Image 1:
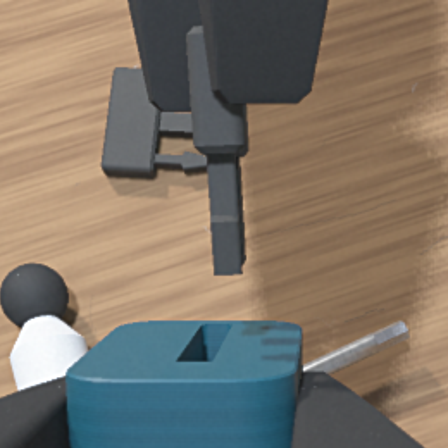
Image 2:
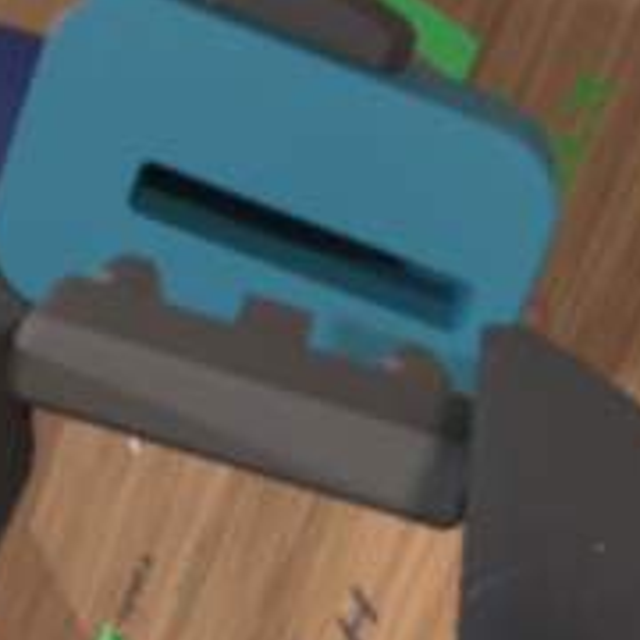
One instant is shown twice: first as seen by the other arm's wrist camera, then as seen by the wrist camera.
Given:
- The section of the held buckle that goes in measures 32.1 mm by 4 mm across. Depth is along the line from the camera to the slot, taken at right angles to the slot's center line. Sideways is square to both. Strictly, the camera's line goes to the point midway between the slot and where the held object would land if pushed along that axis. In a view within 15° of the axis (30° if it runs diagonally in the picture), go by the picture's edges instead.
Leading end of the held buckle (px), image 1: (231, 267)
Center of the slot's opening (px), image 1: (206, 341)
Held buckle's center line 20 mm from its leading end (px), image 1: (223, 134)
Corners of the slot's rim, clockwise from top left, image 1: (201, 324), (232, 324), (212, 362), (174, 362)
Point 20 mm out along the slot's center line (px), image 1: (203, 212)
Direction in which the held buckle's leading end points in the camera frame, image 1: [0.04, 0.98, 0.21]
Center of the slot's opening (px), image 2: (302, 247)
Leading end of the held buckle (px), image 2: (273, 321)
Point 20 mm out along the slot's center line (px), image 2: (280, 304)
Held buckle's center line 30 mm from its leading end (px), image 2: (248, 417)
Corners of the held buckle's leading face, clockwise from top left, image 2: (123, 251), (435, 348), (421, 389), (110, 293)
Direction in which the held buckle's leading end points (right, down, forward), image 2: [-0.03, -0.27, 0.96]
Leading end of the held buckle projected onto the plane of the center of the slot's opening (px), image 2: (287, 287)
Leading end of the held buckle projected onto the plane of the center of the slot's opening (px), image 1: (233, 341)

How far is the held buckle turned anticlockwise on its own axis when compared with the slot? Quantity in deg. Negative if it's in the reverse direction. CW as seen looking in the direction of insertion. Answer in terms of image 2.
3

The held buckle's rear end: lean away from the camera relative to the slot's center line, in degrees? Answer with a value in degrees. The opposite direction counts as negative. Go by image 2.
-2

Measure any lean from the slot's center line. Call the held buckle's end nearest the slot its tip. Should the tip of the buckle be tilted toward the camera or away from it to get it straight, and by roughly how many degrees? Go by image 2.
Toward the camera, 2°

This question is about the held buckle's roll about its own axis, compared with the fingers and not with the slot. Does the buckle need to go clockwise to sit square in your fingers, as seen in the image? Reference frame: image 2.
No

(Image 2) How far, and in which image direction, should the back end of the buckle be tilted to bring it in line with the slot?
2° to the left

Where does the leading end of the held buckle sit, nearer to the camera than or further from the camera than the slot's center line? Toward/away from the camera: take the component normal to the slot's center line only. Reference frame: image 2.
Further
